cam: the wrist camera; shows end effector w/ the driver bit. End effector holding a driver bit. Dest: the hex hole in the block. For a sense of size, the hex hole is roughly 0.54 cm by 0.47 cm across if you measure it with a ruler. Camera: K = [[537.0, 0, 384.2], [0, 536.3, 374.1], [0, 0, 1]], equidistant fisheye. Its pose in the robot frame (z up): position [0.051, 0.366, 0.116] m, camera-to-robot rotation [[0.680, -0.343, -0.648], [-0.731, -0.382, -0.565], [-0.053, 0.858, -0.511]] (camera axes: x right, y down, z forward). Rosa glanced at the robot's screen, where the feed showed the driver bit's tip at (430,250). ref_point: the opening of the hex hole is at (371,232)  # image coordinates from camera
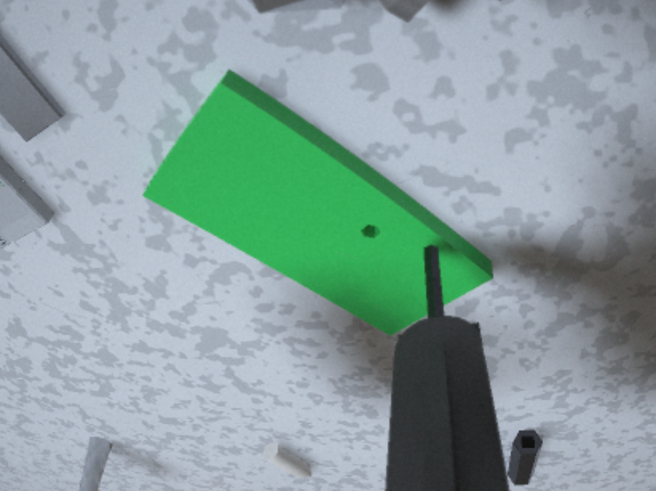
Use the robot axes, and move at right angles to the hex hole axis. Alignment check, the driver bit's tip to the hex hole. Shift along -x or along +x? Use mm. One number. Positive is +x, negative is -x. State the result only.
-9
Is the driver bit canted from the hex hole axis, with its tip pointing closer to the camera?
No
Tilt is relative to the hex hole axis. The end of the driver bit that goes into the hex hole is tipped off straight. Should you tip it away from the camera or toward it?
toward
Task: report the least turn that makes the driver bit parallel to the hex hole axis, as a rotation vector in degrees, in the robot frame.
[5, -8, 0]
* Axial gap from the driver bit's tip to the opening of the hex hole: 3 mm
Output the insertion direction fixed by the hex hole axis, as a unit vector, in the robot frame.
[0.00, 0.00, -1.00]
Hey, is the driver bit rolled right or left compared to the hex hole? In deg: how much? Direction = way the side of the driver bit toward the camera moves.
Can't tell exactly from this view: somewhere between 9 degrees left and 23 degrees right. A closer look or another angle would help.
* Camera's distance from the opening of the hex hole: 15.2 cm
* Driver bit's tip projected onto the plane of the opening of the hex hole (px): (430,242)
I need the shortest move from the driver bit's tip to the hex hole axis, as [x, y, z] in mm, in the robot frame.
[-9.2, 14.4, 0.0]
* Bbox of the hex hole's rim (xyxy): [362, 225, 380, 238]
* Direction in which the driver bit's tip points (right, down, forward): [0.01, -0.77, 0.64]
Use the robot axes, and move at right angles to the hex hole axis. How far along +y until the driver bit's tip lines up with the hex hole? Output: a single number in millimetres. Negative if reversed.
+14
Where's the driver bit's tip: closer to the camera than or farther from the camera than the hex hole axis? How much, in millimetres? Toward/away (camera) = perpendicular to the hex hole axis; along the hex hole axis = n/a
Farther, 3 mm
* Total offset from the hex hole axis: 17 mm
